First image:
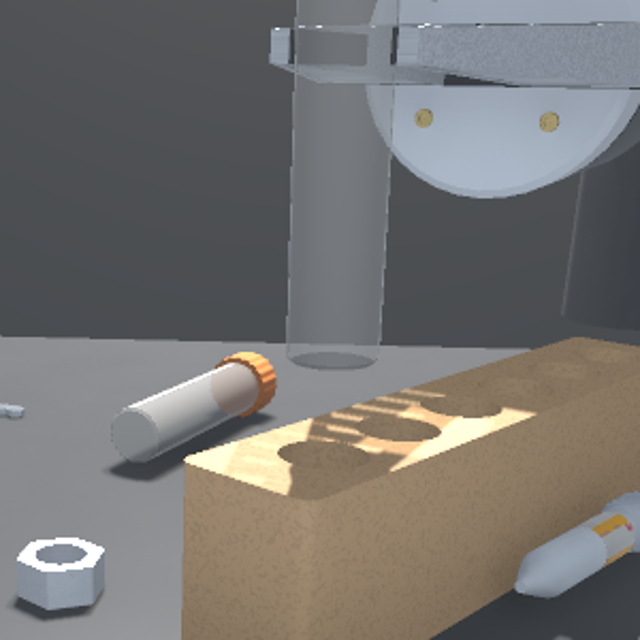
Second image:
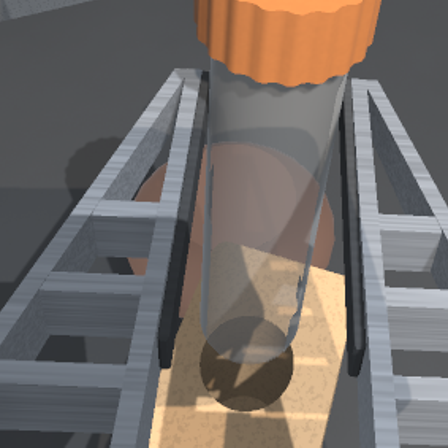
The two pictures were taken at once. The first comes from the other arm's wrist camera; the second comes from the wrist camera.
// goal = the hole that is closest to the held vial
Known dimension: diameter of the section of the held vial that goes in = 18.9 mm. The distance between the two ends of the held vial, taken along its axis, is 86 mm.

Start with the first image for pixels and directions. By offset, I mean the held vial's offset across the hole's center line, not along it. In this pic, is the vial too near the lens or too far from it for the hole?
Too far
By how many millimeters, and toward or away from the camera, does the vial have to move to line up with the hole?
1 mm toward the camera.
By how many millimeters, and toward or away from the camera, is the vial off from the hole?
1 mm away from the camera.
